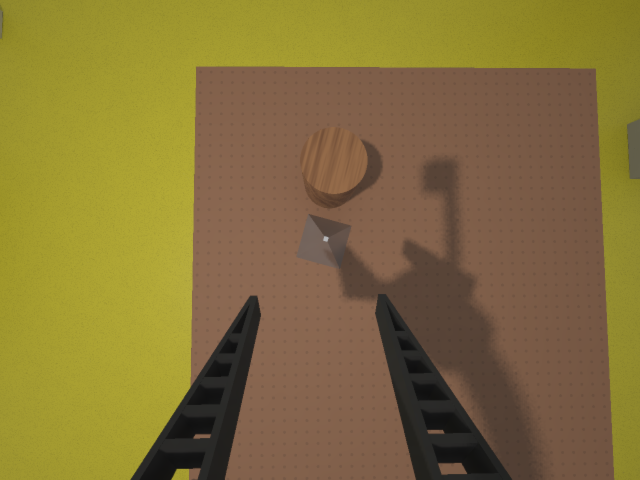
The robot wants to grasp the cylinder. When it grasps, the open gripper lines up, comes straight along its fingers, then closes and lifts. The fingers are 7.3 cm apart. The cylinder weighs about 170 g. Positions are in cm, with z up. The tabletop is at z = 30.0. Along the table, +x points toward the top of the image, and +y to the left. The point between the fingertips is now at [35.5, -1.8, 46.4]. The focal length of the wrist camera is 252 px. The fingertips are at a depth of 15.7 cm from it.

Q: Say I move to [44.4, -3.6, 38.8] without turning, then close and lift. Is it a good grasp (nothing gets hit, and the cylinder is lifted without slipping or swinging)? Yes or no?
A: No
